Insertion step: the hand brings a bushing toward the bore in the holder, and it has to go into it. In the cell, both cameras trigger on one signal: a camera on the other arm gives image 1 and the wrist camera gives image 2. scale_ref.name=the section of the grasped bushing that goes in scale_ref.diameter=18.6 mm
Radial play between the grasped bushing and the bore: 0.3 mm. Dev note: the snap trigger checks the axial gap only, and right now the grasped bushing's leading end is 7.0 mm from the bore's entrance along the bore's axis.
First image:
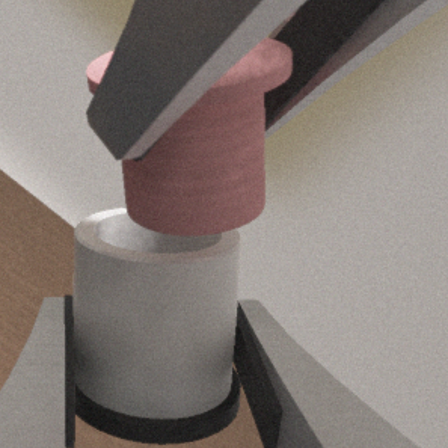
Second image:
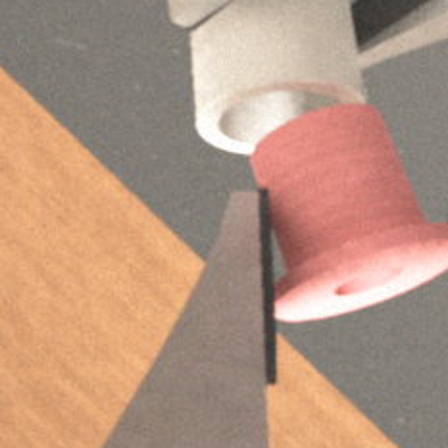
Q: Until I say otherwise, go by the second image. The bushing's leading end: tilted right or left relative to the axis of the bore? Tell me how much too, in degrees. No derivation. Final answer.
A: Left, 11.8°

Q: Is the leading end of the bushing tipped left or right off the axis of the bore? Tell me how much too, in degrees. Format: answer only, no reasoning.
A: Left, 11.8°

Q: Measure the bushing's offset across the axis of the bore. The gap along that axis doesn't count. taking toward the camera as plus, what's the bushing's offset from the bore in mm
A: +8.1 mm

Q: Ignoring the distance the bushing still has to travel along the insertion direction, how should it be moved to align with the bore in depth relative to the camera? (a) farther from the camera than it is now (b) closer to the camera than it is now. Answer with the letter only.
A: a
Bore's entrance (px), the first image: (156,230)
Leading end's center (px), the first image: (194,202)
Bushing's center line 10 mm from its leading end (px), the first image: (190,134)
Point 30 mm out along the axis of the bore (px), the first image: (166,27)
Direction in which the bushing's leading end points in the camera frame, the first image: [0.14, 0.90, 0.41]
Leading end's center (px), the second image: (315,139)
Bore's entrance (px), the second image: (281,120)
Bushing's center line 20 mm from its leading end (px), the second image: (368,281)
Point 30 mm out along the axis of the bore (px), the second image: (306,330)
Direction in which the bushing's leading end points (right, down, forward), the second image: [-0.28, -0.82, 0.49]
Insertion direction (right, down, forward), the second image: [-0.08, -0.86, 0.50]
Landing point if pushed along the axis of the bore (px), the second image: (309,92)
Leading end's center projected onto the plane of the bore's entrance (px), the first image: (191,250)

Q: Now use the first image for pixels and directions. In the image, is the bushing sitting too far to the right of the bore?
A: Yes

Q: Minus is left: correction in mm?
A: -5.0 mm
